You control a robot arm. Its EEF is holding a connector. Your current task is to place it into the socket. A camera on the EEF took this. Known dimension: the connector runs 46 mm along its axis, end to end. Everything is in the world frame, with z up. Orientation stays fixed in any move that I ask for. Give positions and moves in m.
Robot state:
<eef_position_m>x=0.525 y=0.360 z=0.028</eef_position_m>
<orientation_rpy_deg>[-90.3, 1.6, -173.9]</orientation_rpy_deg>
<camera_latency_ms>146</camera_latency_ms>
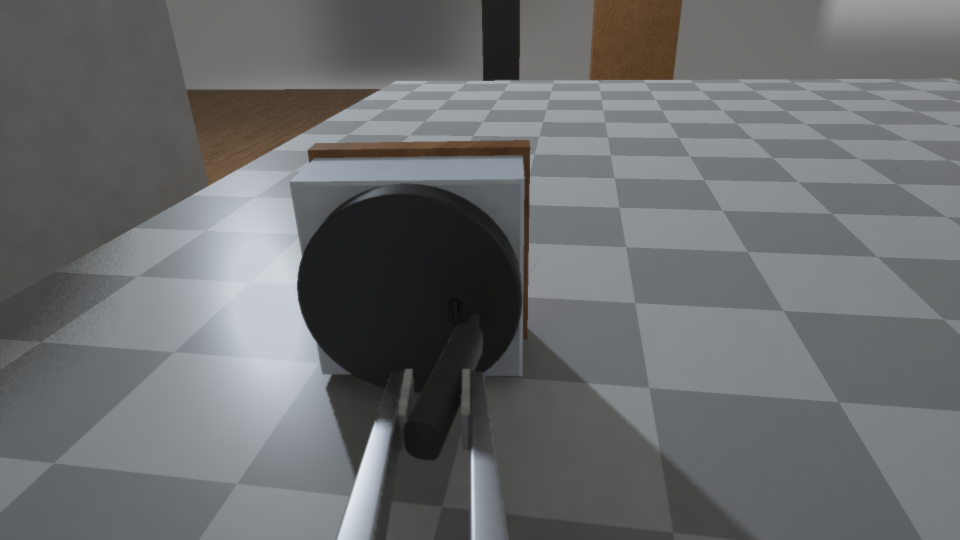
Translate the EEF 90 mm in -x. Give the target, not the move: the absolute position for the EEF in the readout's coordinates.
x=0.435 y=0.360 z=0.028
